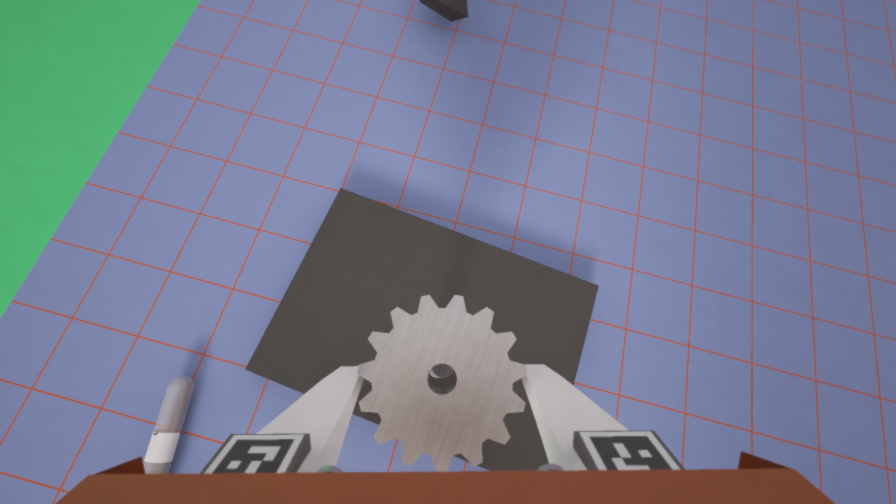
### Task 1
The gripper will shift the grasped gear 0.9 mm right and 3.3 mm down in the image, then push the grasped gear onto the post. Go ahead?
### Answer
Not yet. That move goes the wrong way. Tilt the grasped gear's rear end 3.9° right and 5.0° up in the image, pivoting on its leading end. Move the grasped gear 0.9 mm right and 3.3 mm up in the image. Then slide it straight on.
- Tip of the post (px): [443, 365]
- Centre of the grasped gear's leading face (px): [442, 374]
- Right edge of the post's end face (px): [454, 365]
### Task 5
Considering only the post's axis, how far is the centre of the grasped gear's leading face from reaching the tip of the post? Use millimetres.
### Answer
Unclear from nearly end-on: probably 0 to 16 mm. A side view would help.
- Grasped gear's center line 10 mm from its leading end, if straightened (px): [444, 374]
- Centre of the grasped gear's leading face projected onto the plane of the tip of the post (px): [440, 375]
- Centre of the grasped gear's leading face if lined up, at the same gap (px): [445, 364]
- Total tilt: 6.4°
